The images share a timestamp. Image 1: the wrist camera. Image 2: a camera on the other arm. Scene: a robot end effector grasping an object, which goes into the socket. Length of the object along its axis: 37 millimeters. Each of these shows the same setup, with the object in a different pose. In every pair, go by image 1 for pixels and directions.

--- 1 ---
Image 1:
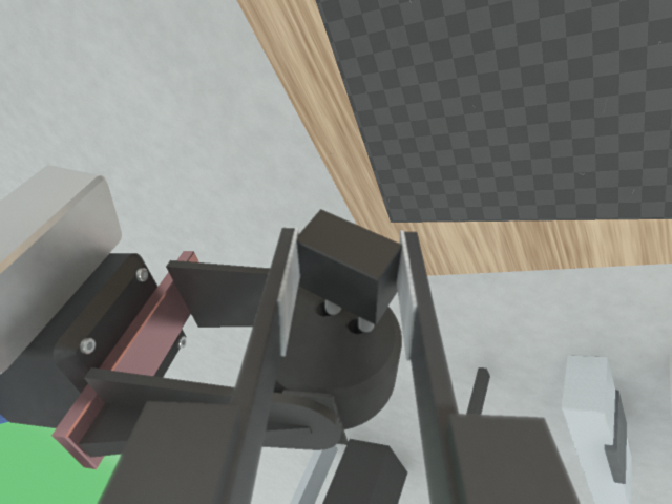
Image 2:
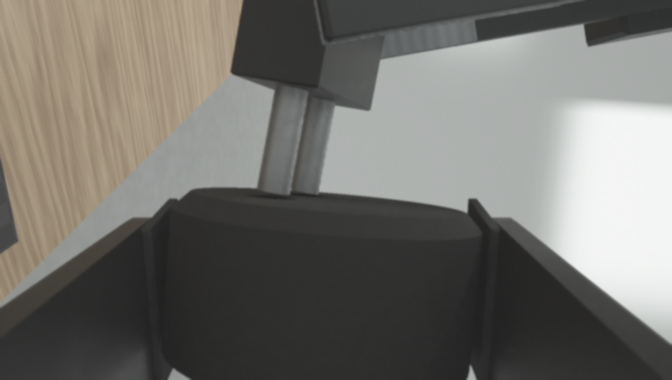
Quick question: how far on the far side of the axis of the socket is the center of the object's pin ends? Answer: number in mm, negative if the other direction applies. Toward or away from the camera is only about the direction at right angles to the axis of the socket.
0

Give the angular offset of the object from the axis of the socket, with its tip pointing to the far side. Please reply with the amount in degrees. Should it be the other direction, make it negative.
6

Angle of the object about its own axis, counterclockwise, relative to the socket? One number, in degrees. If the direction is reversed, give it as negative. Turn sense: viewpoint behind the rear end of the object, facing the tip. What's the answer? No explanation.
1

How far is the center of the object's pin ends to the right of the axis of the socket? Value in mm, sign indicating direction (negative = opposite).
3

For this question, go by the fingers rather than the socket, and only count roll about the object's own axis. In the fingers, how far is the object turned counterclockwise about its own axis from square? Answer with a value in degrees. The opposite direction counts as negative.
-30

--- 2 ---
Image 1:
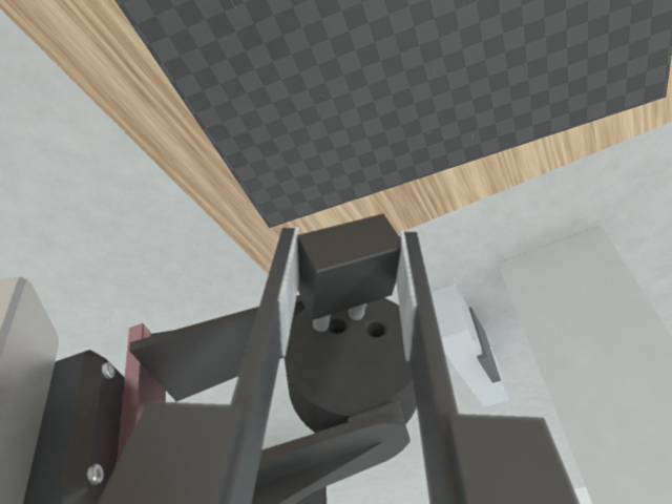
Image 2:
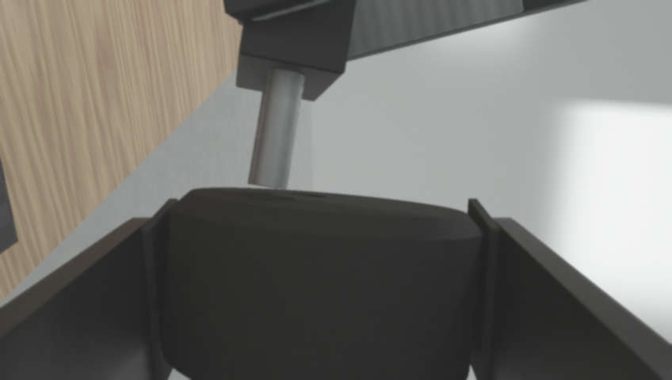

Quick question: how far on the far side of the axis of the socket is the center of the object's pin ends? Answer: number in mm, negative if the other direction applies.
1

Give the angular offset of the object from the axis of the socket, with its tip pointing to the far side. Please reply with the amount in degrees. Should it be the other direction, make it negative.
3

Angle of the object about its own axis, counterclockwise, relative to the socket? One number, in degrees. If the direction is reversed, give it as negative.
30

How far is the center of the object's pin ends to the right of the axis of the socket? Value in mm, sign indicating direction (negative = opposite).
-6

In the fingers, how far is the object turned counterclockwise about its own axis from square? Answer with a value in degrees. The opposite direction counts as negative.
26

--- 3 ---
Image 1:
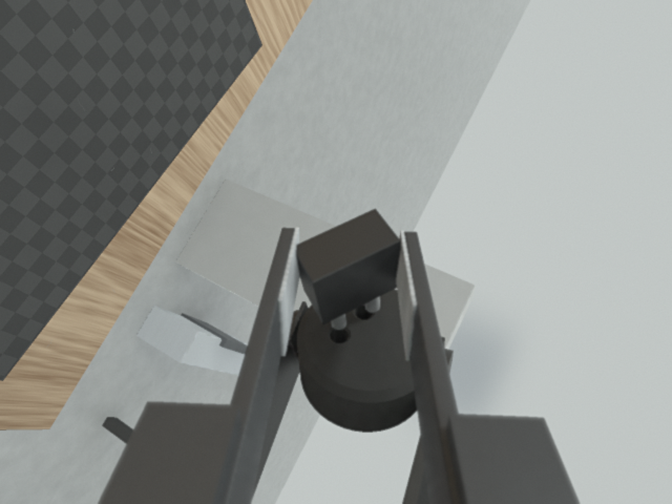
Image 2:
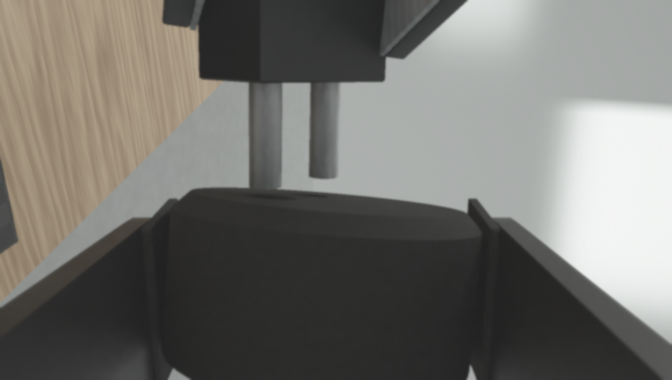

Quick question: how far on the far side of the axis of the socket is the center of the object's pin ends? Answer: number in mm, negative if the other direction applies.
2

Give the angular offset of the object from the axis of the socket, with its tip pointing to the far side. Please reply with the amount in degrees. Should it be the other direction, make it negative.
8

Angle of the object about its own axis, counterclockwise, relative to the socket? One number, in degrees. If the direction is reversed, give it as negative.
-22

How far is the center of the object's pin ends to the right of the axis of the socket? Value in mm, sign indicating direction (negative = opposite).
1

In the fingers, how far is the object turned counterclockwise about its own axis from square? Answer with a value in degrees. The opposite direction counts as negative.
29

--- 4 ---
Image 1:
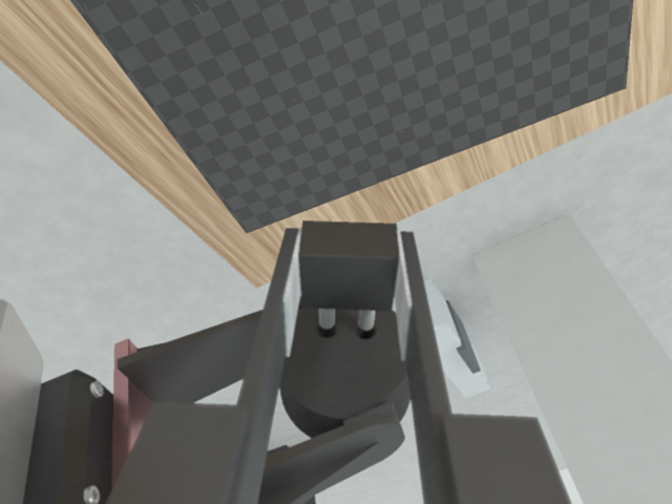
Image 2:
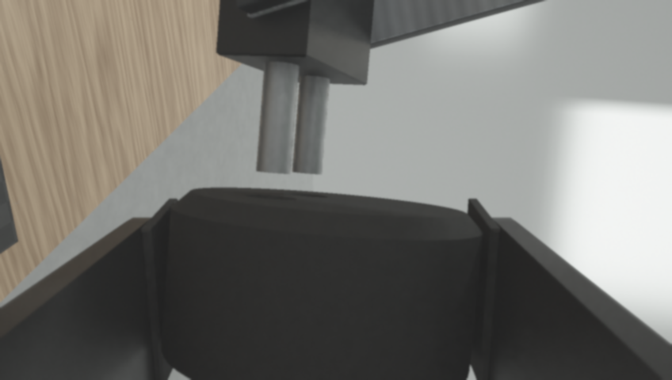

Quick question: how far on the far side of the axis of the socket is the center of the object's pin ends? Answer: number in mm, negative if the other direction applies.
0

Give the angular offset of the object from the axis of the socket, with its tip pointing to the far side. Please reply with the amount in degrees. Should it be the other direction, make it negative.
0

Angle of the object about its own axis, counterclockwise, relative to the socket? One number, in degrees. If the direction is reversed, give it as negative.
0

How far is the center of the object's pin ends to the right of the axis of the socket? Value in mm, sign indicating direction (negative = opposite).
0

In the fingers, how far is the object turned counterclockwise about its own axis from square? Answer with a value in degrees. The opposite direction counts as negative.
0

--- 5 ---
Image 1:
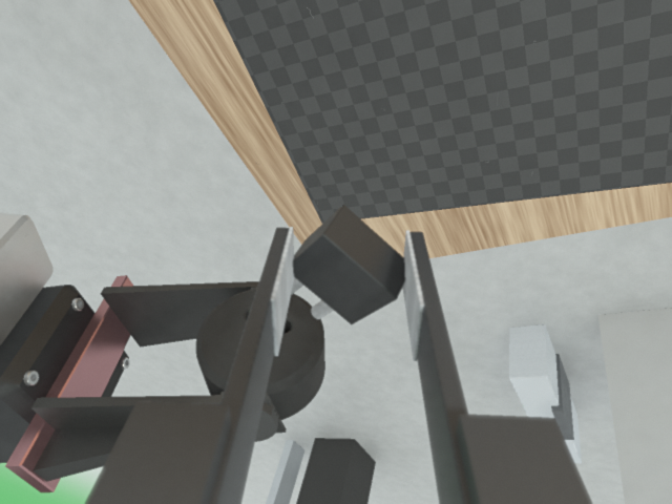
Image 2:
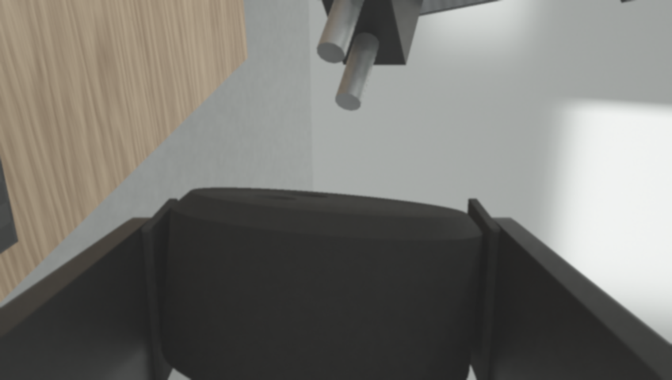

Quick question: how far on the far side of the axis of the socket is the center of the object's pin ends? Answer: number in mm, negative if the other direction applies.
-9

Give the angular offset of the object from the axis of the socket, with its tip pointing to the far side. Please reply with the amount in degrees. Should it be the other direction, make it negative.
20

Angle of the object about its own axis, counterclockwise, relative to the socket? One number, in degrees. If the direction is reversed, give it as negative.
0

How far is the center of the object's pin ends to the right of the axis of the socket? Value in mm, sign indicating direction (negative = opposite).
12

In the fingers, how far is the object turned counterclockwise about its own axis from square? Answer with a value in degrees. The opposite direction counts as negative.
-26
